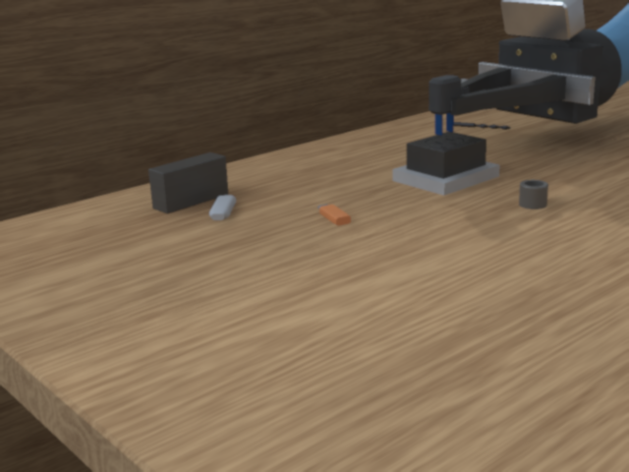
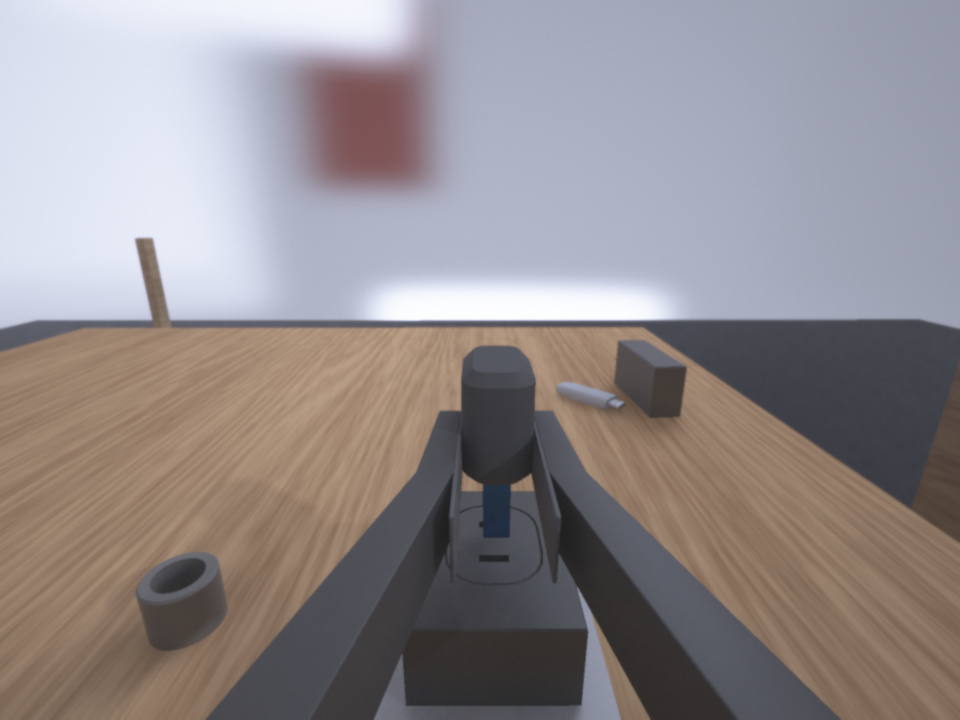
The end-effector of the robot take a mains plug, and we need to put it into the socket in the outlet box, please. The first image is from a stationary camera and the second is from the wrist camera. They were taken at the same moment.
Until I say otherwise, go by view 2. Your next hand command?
It's lined up and straight, so slide it straight in.
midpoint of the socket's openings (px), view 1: (444, 141)
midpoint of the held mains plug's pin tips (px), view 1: (444, 133)
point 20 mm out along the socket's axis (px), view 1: (445, 115)
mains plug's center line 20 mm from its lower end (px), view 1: (444, 107)
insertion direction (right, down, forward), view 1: [0.04, 0.93, 0.36]
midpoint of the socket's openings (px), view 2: (493, 540)
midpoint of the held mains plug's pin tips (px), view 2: (495, 519)
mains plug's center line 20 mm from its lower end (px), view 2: (496, 447)
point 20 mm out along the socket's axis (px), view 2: (494, 470)
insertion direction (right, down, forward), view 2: [0.00, 0.95, 0.30]
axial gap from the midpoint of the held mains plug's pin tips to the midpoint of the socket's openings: 6.2 mm
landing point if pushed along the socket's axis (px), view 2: (495, 540)
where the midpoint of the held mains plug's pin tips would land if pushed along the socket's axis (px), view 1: (444, 141)
